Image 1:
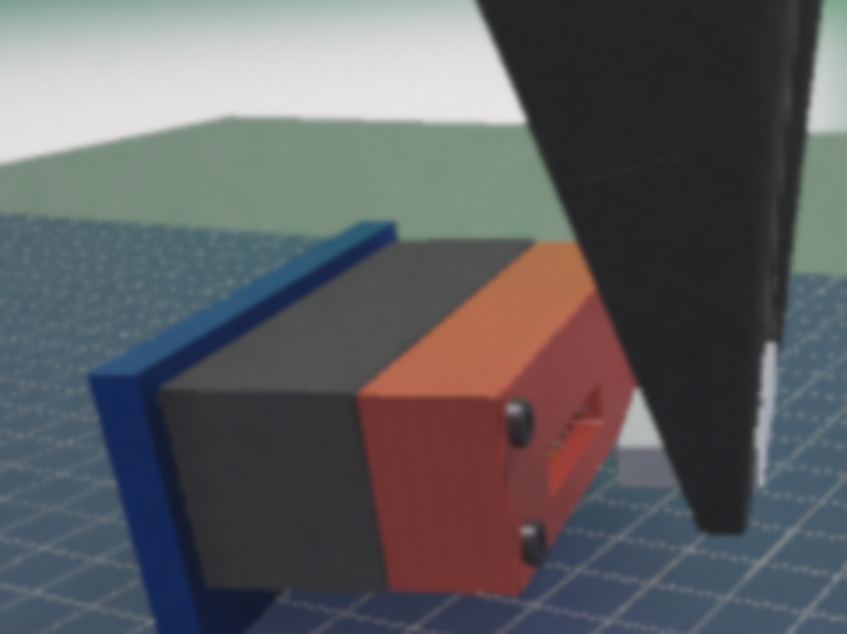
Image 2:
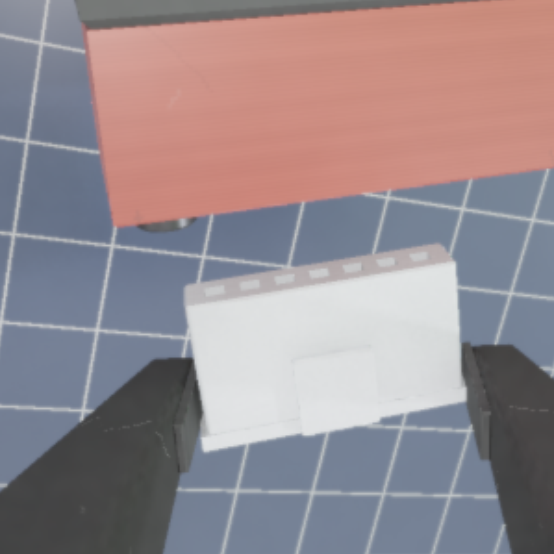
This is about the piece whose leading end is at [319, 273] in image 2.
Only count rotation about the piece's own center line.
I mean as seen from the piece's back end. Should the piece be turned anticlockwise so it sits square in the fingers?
yes
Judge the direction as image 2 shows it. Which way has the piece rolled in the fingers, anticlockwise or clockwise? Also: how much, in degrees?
10° anticlockwise
